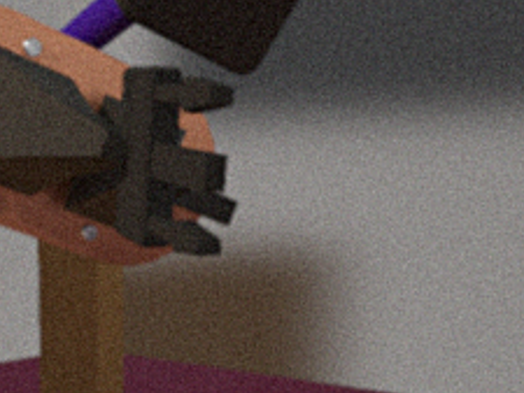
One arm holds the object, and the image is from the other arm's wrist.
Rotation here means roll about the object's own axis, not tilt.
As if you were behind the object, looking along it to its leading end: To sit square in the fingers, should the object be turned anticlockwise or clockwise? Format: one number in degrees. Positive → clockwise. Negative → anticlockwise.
-20

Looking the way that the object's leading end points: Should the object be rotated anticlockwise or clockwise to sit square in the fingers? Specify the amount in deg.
anticlockwise, 20°

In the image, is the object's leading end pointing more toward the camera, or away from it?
toward
